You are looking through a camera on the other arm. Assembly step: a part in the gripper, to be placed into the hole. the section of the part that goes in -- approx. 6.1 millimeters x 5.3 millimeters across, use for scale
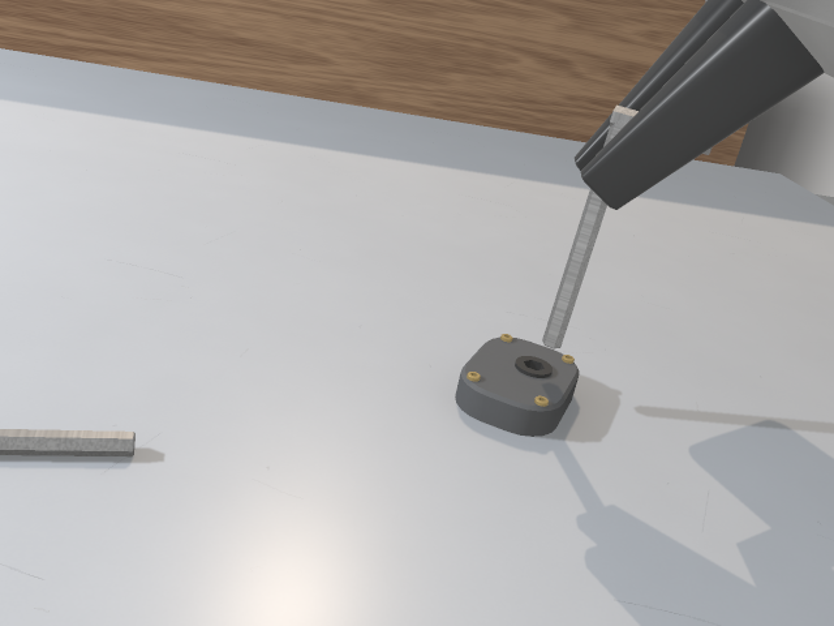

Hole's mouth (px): [534, 365]
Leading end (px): [551, 345]
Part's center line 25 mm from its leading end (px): [575, 269]
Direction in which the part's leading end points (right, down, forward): [-0.22, 0.90, 0.36]
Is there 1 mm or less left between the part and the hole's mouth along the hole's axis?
No
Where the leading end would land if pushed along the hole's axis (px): [544, 369]
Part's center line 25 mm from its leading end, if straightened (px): [571, 270]
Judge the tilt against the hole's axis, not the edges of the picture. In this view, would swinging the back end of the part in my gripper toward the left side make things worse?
No
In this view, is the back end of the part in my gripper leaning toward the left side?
No
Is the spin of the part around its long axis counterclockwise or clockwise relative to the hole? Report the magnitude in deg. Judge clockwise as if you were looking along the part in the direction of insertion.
Can't tell exactly from this view: somewhere between 6 degrees clockwise and 25 degrees counterclockwise. I'd look again from closer, or from another side.
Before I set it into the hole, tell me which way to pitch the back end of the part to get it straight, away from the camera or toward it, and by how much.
Toward the camera by 4°
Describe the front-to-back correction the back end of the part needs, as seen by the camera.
Leaning toward the camera
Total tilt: 4 degrees
